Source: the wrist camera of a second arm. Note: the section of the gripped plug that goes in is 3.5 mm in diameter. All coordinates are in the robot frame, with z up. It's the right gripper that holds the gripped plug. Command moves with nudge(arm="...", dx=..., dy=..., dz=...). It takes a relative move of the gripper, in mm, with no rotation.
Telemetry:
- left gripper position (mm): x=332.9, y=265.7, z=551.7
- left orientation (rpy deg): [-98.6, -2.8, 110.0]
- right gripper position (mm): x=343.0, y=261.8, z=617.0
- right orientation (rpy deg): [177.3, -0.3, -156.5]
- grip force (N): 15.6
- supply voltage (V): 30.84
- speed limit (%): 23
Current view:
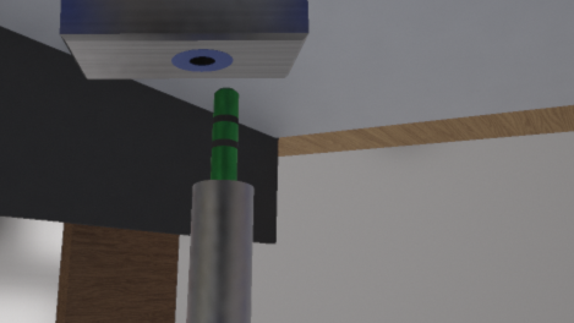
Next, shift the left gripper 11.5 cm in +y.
nudge(arm="left", dx=0.0, dy=115.0, dz=0.0)
